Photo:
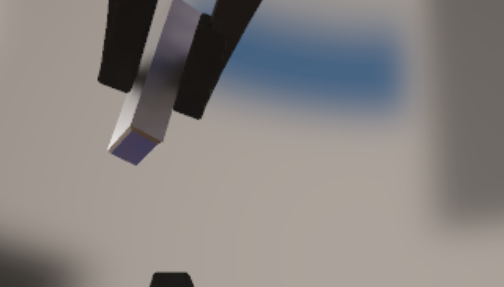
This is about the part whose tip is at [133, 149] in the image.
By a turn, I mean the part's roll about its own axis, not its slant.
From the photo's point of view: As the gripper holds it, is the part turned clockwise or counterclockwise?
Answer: Clockwise
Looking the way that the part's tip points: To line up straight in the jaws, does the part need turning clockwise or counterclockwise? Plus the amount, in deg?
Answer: Clockwise, 15.1°
